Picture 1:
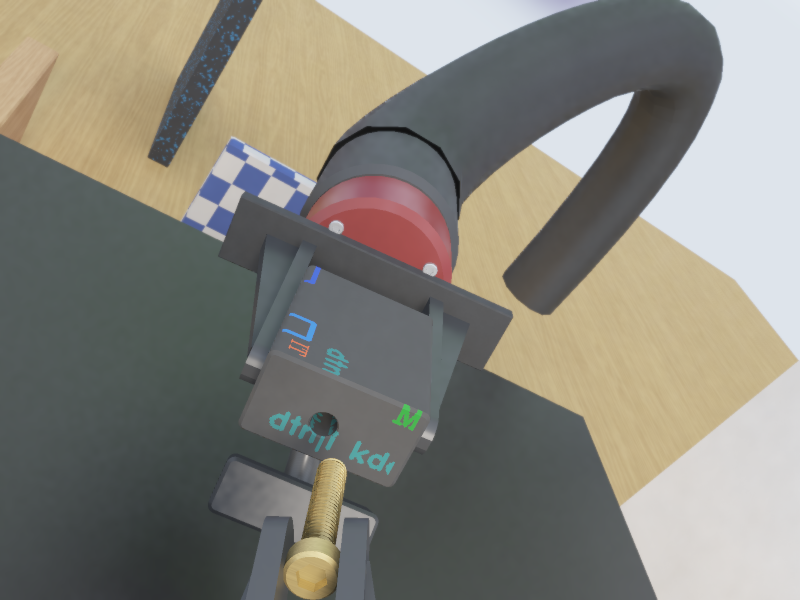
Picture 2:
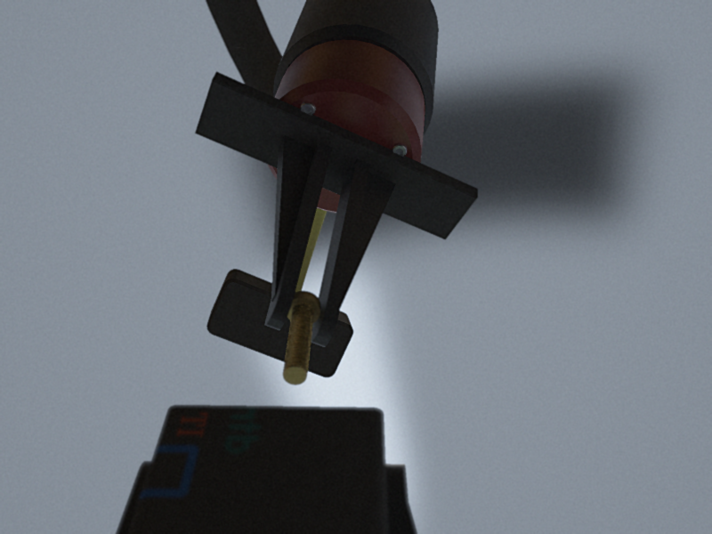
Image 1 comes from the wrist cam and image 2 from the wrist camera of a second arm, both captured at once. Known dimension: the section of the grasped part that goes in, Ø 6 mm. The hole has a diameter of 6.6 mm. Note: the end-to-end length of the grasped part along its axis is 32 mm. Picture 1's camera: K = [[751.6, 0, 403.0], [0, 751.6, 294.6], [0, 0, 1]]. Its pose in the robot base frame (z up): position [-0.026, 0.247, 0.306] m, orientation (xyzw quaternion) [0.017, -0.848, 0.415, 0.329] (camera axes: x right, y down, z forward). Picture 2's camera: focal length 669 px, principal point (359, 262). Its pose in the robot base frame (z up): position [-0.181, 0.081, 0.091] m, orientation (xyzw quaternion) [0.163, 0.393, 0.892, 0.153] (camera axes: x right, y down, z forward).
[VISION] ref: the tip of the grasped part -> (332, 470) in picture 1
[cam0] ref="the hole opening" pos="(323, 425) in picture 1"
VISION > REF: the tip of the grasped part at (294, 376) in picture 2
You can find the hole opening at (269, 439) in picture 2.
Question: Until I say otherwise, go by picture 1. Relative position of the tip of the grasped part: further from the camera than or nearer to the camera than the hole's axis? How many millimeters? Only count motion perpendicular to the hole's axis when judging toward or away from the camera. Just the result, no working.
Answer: 8.3 mm nearer
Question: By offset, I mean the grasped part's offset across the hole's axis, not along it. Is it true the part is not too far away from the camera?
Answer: Yes
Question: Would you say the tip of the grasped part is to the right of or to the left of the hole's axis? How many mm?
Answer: 4.1 mm right
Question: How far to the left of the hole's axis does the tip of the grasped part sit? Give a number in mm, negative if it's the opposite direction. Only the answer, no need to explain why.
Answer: -4.1
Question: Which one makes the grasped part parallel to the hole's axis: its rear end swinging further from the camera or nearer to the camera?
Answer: further
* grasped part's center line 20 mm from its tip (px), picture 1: (320, 533)
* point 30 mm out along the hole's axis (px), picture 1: (301, 509)
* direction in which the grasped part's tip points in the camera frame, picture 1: [0.01, -0.32, 0.95]
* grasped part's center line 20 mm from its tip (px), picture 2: (301, 327)
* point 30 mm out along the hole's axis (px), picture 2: (284, 338)
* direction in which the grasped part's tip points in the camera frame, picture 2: [0.00, 0.49, -0.87]
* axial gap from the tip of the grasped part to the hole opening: 26.8 mm
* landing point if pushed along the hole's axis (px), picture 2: (283, 469)
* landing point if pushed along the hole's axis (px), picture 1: (347, 399)
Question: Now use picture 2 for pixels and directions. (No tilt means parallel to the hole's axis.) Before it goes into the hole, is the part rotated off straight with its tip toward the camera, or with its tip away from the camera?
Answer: It's rotated with its tip toward the camera.
